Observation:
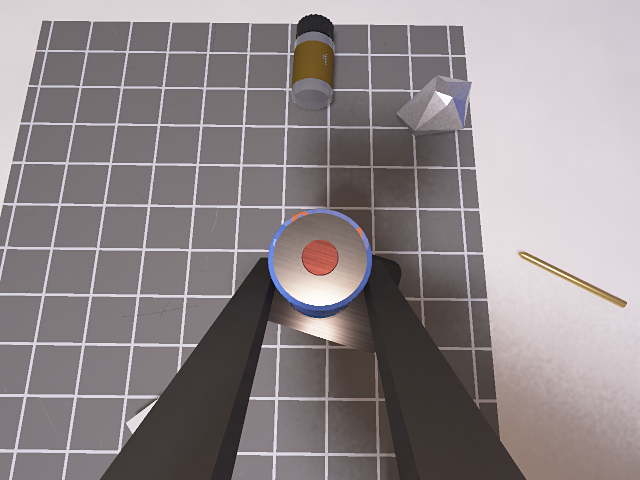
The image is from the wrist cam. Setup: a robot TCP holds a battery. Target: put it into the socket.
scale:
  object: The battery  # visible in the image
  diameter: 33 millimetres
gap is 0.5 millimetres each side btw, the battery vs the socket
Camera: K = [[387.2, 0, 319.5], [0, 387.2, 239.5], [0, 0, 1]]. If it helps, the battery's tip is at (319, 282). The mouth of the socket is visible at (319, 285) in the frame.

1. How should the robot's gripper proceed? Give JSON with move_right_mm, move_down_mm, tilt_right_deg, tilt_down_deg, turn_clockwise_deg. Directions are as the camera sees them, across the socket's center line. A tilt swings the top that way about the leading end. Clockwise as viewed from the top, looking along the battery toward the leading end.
{"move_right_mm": 0.1, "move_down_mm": 0.1, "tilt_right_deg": 0, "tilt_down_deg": 0, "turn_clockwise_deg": 0}
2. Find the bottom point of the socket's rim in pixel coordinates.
(319, 320)
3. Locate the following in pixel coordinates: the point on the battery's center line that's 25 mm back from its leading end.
(319, 274)
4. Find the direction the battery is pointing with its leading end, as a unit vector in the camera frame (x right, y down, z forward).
[0.00, 0.23, 0.97]
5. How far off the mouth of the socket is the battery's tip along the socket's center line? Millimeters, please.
Unclear when looking along the axis: about 5 to 25 mm. A side view would settle it.
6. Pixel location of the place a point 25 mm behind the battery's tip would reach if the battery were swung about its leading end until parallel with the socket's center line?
(319, 274)
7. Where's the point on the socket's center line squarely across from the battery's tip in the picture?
(319, 282)
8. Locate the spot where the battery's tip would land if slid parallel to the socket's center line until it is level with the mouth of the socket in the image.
(319, 285)
